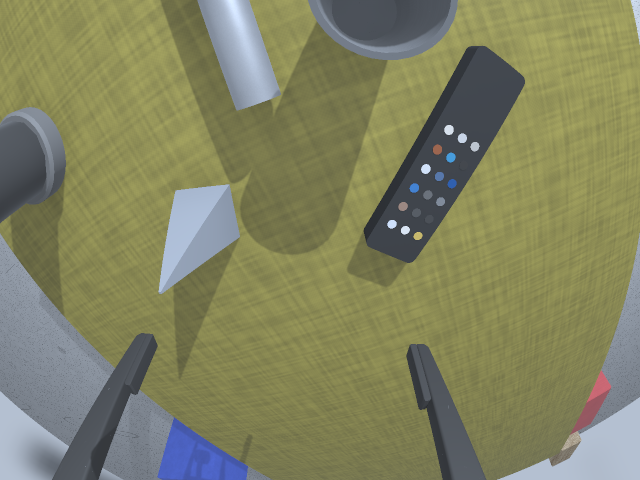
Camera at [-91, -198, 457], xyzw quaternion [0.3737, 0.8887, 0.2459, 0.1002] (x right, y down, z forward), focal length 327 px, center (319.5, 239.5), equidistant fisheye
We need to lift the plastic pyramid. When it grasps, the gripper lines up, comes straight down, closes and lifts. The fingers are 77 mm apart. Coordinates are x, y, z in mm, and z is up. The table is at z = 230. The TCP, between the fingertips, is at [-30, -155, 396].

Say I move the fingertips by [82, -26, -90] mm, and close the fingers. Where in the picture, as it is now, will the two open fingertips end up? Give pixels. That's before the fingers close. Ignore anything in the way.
[124, 269] and [233, 275]

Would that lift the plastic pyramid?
Yes

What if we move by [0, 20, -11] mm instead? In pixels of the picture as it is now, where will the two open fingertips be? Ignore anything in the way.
[214, 345] and [431, 348]

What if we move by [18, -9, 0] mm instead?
[115, 345] and [343, 364]

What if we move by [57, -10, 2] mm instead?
[89, 383] and [263, 412]

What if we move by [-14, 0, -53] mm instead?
[218, 228] and [405, 232]
